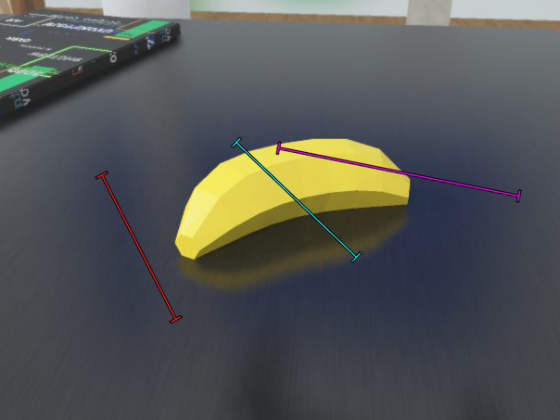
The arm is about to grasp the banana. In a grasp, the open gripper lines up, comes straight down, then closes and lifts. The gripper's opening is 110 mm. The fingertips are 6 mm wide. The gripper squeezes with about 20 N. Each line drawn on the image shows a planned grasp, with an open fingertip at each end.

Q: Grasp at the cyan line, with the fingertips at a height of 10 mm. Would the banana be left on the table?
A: No.
